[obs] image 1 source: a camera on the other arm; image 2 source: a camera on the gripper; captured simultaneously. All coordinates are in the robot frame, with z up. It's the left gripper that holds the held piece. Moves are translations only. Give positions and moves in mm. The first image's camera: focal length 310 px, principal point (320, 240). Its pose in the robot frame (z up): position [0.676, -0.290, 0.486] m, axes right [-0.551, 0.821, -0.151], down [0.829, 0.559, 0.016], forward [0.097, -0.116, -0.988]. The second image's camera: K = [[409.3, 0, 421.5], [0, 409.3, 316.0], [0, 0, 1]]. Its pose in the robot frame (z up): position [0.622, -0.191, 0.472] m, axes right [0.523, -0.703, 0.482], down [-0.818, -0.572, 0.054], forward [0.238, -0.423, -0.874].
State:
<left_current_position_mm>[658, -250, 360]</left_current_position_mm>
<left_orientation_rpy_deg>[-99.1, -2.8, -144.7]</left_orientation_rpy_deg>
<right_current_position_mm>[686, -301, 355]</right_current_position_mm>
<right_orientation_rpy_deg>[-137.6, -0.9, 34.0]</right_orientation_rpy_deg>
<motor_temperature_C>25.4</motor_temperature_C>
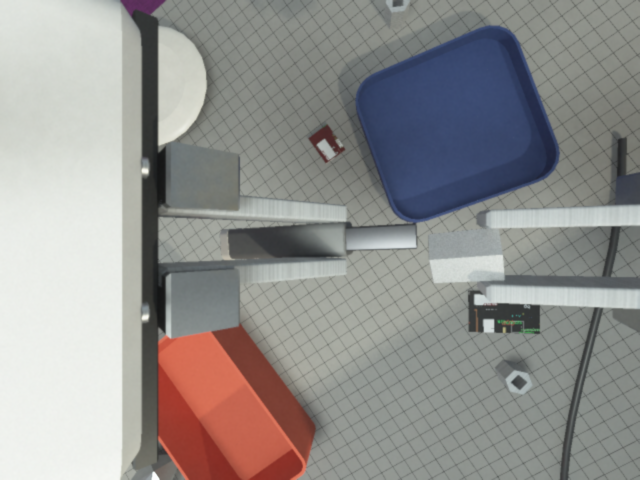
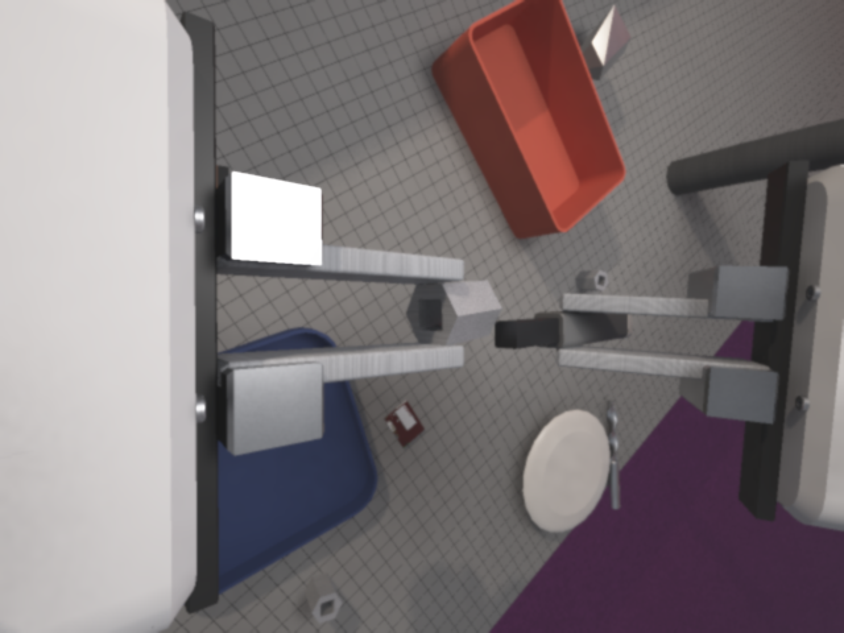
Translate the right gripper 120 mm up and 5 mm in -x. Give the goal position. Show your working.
Now at [686, -301, 355]
Move by [-5, 0, 120]
x: 686 - 5 = 681
y: -301 + 0 = -301
z: 355 + 120 = 475
So: [681, -301, 475]
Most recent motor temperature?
25.4 C
